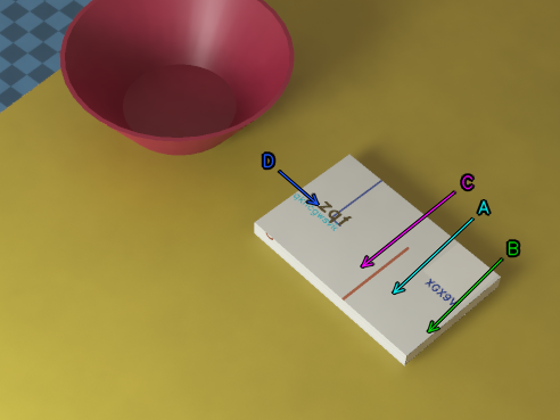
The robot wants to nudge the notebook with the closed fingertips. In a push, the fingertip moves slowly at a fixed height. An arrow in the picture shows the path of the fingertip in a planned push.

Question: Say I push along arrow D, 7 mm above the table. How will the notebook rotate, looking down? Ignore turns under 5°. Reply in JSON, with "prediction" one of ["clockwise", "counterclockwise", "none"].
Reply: {"prediction": "none"}
